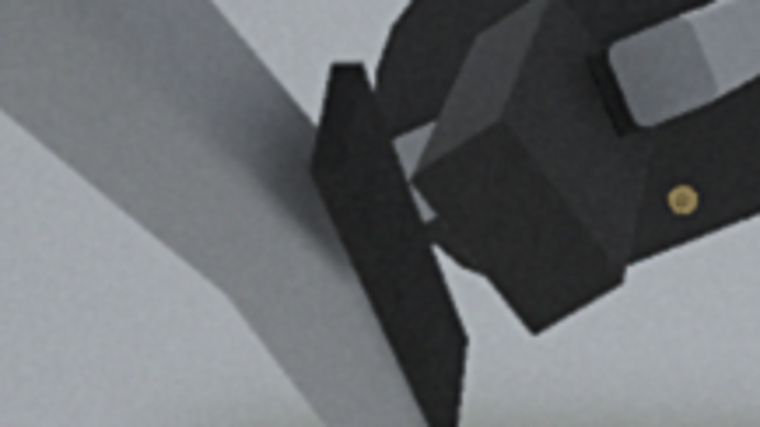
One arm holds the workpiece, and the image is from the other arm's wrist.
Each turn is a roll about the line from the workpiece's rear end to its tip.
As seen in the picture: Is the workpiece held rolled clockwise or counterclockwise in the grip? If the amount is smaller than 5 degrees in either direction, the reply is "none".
counterclockwise
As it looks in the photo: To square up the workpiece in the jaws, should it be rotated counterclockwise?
no
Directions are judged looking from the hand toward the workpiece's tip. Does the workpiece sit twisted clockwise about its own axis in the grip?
yes
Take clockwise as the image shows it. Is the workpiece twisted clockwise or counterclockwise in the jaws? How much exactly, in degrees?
9 degrees counterclockwise
